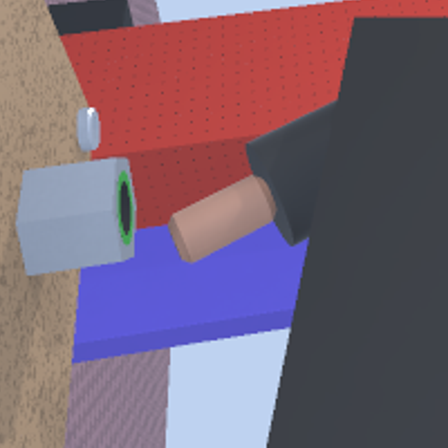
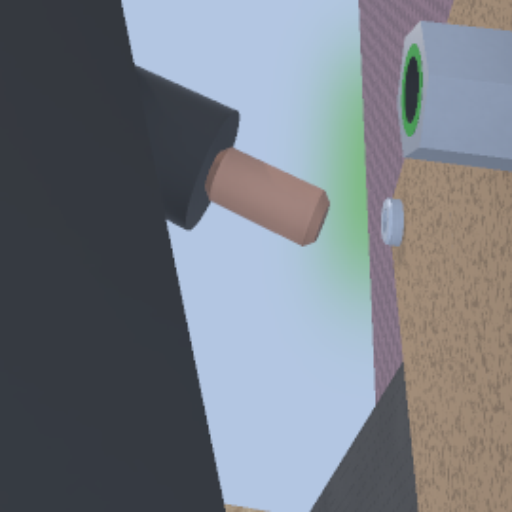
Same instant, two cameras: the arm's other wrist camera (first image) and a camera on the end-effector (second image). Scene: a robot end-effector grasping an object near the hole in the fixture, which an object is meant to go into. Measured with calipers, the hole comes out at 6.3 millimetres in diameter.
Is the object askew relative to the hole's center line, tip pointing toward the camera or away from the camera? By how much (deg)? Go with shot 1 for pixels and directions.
toward, 12 degrees

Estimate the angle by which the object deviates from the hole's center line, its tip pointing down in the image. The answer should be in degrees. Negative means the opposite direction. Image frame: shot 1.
19

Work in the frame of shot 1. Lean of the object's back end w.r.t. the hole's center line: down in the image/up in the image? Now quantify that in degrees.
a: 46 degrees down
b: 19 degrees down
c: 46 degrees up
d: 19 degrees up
d

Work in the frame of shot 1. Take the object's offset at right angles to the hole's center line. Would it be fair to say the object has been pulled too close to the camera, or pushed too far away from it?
pulled
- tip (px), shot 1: [174, 242]
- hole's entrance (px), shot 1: [125, 207]
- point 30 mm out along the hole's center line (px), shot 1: [374, 171]
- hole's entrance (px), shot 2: [411, 89]
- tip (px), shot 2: [322, 222]
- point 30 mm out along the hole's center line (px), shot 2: [96, 51]
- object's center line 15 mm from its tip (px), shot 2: [176, 152]
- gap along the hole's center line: 0.0074 m
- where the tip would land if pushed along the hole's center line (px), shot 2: [404, 233]
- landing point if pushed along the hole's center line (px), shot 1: [103, 253]
